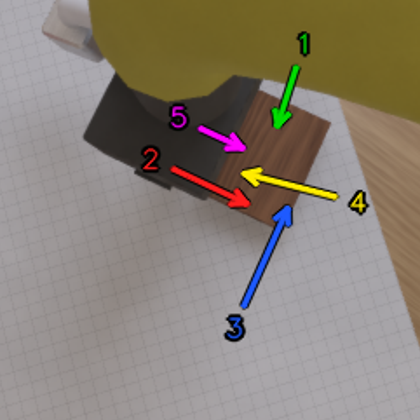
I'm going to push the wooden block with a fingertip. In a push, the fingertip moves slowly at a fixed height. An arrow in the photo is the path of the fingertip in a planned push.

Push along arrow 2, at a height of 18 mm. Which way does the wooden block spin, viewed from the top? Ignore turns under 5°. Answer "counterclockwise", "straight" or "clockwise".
counterclockwise
